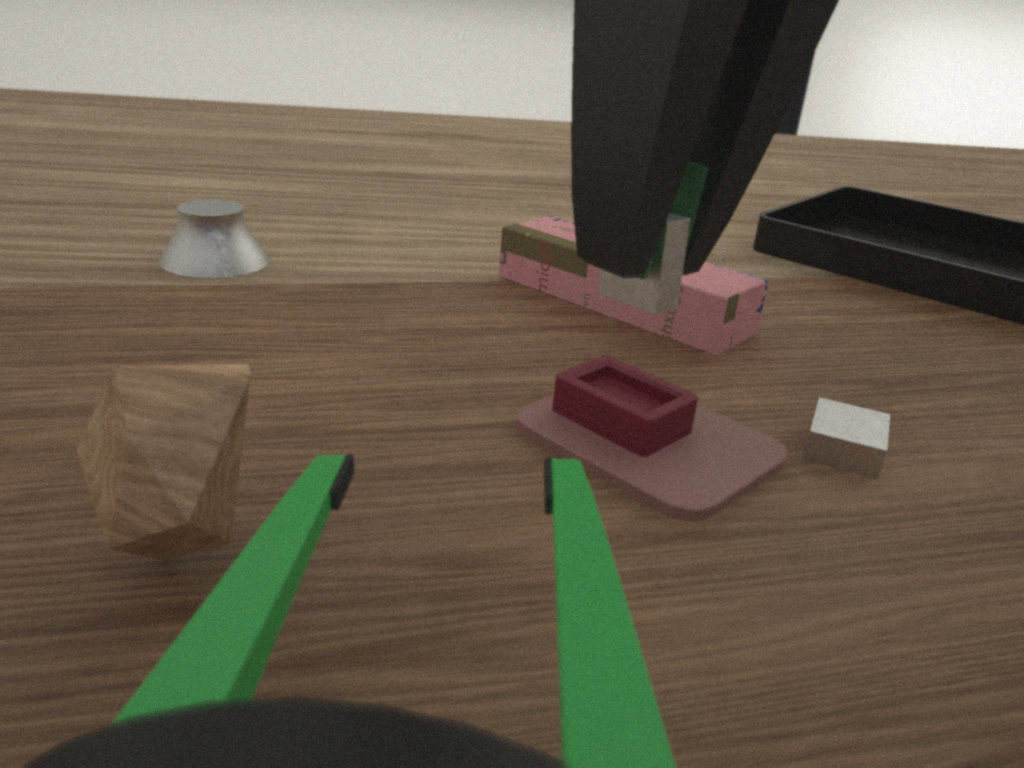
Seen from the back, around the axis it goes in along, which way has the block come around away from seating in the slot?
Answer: Clockwise
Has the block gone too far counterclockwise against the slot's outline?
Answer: No
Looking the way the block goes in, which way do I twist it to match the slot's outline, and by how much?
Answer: Counterclockwise, 3°
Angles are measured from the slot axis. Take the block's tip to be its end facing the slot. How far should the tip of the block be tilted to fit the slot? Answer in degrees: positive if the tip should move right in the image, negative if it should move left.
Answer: -2°
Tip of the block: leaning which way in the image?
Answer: Right
